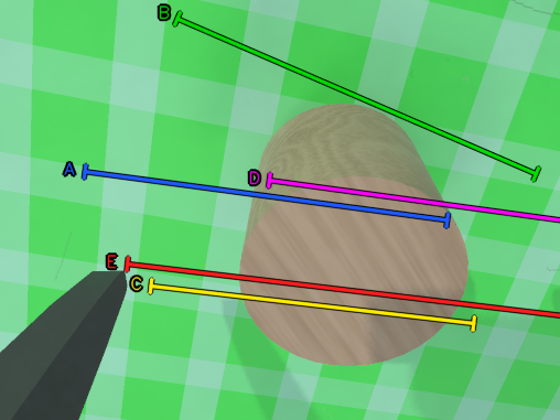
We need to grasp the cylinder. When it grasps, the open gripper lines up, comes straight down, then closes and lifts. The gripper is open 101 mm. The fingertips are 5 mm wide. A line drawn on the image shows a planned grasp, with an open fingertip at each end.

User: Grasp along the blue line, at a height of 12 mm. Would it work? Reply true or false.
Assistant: true
